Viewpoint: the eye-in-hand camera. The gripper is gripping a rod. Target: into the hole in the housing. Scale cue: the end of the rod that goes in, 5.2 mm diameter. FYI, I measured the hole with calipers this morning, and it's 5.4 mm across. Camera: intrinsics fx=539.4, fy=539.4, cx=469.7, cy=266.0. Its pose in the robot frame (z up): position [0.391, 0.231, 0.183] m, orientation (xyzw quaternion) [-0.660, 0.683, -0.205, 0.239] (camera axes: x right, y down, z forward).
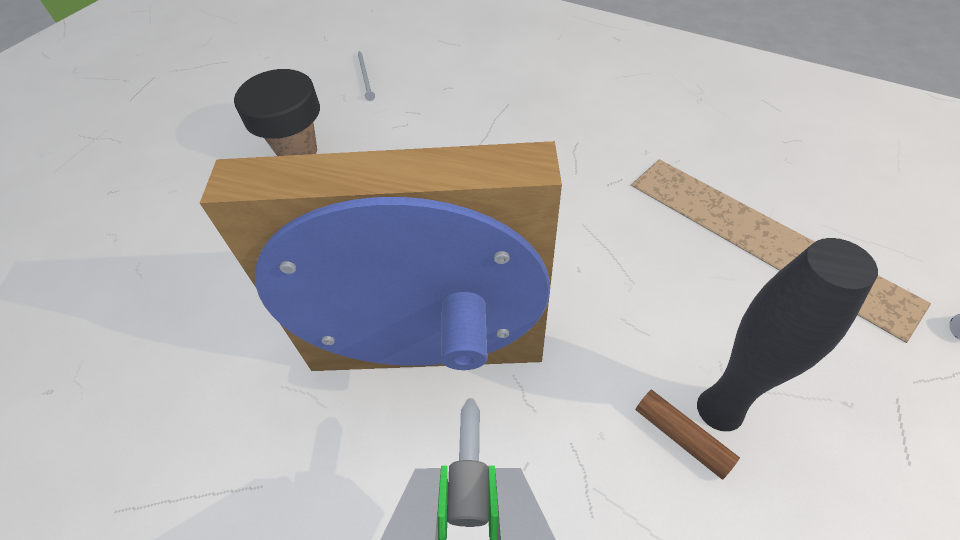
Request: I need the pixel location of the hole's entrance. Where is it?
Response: (464, 360)

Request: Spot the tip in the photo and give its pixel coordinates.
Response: (470, 399)

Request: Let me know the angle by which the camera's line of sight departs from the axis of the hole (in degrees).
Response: 63°

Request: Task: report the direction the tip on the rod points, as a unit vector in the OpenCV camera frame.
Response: [0.03, -0.80, 0.59]

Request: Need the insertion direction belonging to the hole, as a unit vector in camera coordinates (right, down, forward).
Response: [-0.02, -0.80, 0.60]

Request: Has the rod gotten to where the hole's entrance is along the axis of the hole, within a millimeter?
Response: No

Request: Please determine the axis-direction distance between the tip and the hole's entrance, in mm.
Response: 9.9 mm

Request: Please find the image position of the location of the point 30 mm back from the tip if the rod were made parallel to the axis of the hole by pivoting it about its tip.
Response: (472, 516)

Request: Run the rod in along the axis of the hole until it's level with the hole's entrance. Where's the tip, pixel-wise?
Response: (470, 366)

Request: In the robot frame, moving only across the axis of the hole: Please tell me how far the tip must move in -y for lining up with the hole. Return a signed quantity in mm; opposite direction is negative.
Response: -1.5

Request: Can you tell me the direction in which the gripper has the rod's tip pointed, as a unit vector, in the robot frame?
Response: [1.00, -0.04, 0.00]

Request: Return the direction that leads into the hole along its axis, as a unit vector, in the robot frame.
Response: [1.00, 0.00, 0.00]

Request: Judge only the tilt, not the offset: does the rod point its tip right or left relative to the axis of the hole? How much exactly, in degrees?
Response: Right, 2°

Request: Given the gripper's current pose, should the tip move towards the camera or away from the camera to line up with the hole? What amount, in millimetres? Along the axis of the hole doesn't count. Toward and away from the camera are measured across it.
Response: Towards, 3.9 mm

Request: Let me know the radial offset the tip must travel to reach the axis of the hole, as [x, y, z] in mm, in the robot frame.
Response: [0.0, 1.5, 4.0]
